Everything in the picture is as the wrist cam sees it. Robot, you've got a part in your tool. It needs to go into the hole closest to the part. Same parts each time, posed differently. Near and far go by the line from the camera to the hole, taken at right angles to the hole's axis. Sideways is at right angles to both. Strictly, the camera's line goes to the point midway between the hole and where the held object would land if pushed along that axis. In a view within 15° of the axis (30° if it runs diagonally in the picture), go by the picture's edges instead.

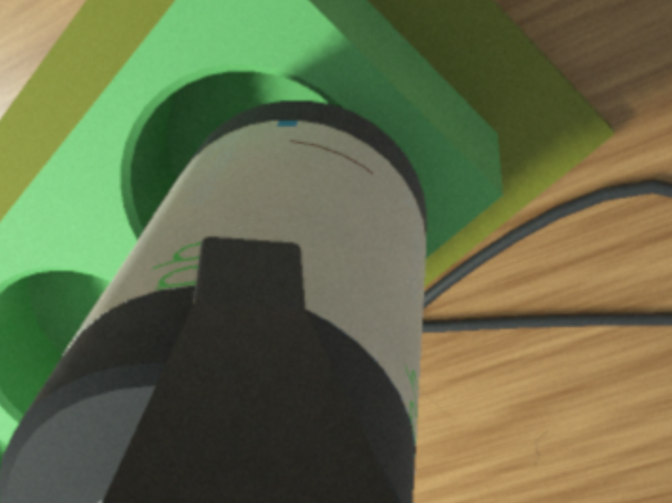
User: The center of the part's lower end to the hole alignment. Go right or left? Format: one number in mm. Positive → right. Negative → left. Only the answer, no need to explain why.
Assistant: -13.5
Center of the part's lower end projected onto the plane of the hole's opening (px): [305, 210]

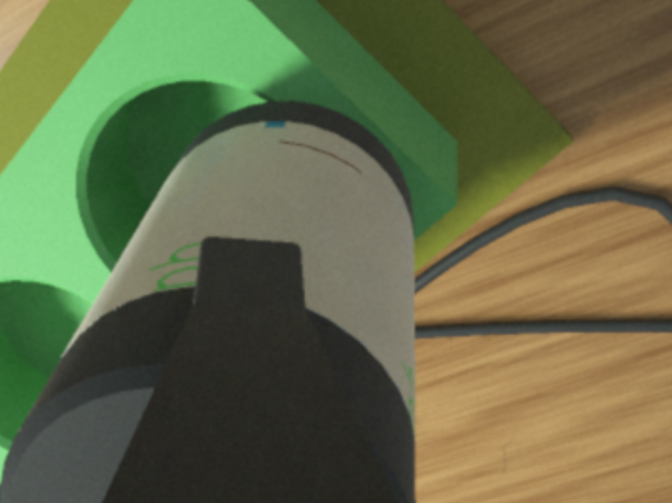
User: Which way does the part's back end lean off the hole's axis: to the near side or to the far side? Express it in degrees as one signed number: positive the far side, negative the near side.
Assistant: -1
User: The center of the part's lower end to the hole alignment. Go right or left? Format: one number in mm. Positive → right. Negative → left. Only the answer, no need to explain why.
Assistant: -19.1
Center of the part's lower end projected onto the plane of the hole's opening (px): [289, 217]

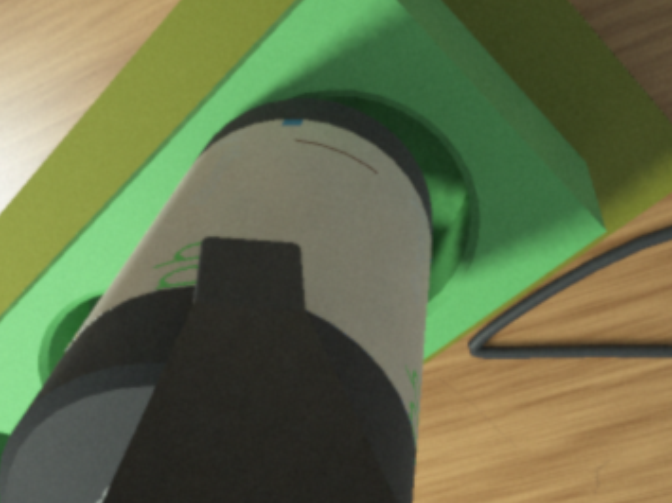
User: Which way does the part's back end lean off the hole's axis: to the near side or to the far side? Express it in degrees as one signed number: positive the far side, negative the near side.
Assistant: 0
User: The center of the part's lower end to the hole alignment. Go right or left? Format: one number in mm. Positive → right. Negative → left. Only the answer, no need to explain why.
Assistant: 7.5
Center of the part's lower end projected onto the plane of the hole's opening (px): [308, 216]

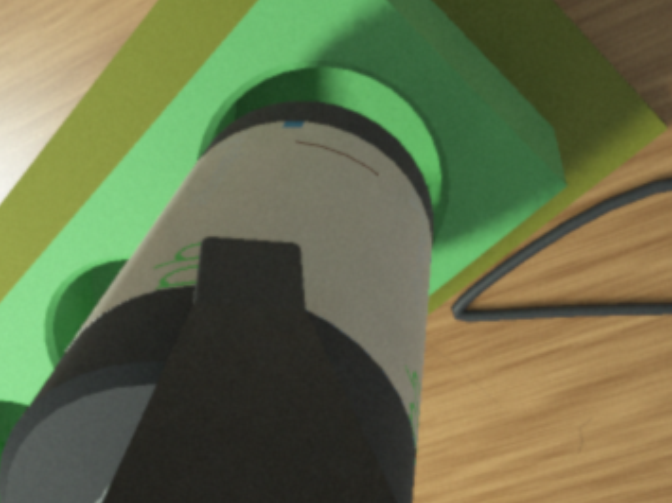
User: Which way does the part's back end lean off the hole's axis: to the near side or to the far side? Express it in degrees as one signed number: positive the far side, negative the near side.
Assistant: 0
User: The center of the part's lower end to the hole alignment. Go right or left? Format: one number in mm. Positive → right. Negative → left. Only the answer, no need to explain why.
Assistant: 0.0
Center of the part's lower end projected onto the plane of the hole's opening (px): [319, 189]

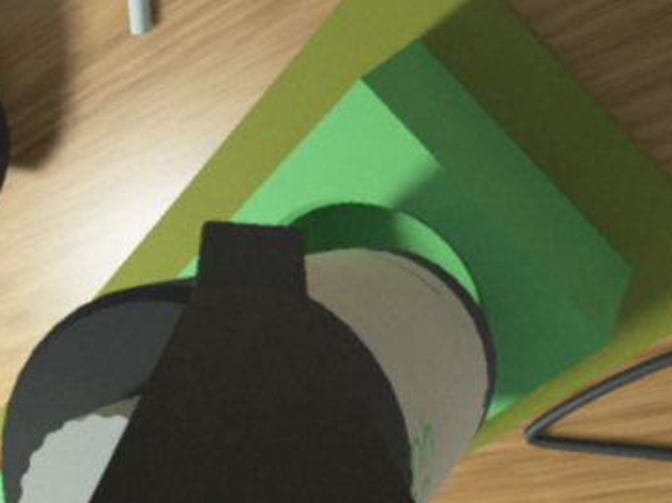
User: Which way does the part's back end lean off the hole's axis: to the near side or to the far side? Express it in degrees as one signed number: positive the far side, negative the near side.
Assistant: -19
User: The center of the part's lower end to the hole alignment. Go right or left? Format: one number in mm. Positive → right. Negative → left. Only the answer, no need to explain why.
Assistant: -9.7
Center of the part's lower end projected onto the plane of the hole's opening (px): [392, 340]

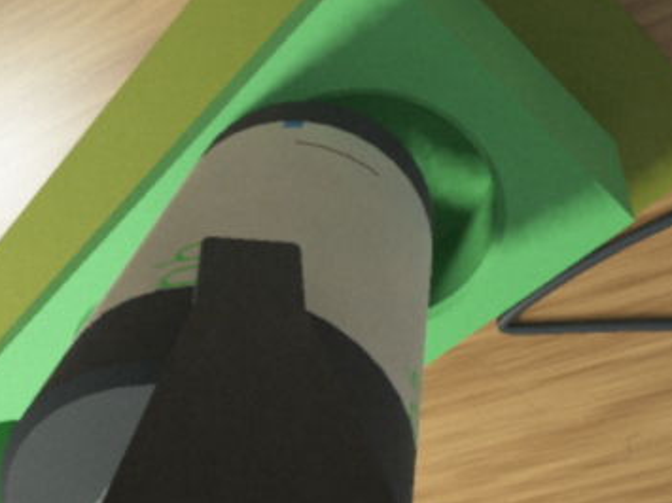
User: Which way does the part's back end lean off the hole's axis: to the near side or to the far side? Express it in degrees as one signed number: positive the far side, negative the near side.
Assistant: -5
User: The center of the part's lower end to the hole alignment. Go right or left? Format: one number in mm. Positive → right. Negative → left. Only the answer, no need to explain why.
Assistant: 12.4
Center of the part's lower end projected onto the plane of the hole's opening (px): [310, 214]

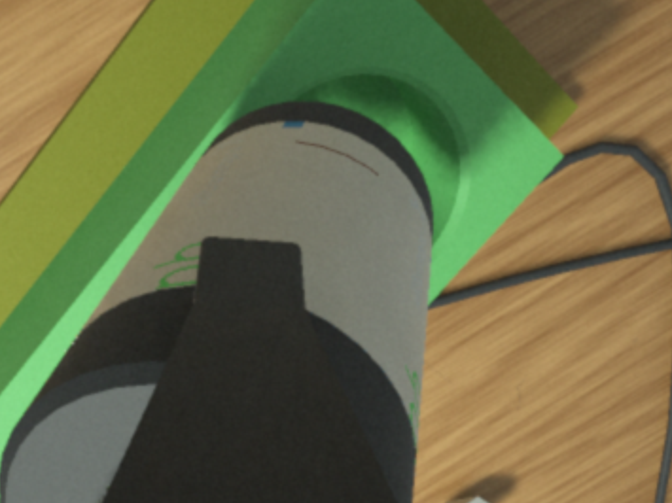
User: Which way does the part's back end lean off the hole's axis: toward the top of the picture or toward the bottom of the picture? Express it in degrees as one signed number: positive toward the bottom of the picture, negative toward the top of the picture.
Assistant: 4
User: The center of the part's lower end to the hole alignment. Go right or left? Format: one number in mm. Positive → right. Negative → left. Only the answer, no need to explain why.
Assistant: 19.3
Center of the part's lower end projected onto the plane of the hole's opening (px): [284, 191]

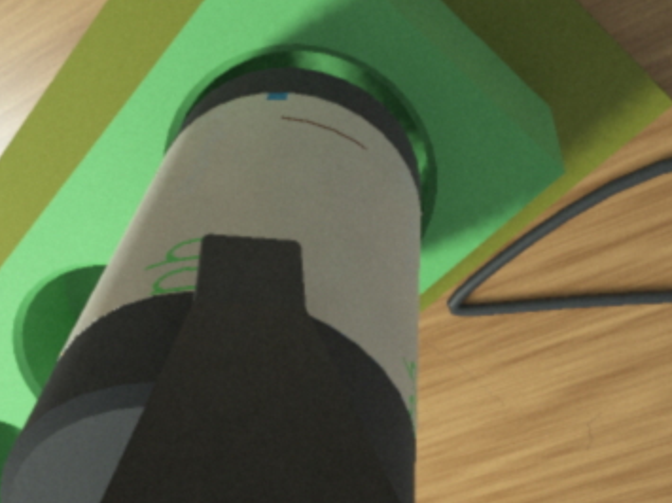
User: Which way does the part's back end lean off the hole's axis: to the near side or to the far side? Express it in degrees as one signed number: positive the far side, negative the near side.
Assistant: 3
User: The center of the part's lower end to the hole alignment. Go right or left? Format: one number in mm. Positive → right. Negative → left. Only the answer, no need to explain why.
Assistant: 0.5
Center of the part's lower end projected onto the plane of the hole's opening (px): [294, 183]
